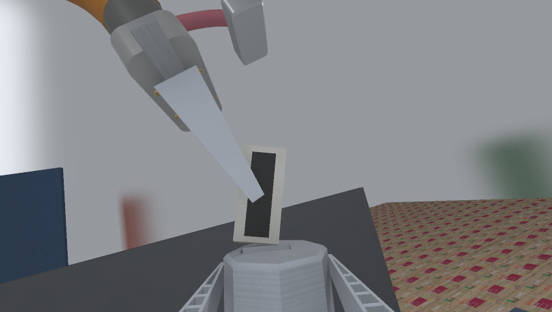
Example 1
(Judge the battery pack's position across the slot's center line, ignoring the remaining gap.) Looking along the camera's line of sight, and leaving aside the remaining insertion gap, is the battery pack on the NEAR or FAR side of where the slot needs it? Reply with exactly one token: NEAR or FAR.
FAR
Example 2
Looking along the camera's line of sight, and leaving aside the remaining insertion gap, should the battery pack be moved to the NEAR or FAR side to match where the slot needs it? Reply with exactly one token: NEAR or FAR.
NEAR
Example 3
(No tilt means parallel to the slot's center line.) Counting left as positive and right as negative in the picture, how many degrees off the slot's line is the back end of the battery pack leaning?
-9°
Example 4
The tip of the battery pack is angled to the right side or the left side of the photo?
It is angled to the left side.
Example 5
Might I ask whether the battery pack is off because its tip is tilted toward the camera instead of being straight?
No
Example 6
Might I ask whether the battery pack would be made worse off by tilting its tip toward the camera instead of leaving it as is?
No
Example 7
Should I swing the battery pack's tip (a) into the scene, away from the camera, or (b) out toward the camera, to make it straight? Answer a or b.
b
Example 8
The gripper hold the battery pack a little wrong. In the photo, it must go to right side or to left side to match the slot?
Right side
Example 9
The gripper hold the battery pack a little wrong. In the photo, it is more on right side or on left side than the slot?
Left side
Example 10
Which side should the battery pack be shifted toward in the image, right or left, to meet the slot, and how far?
Right, 6.2 mm
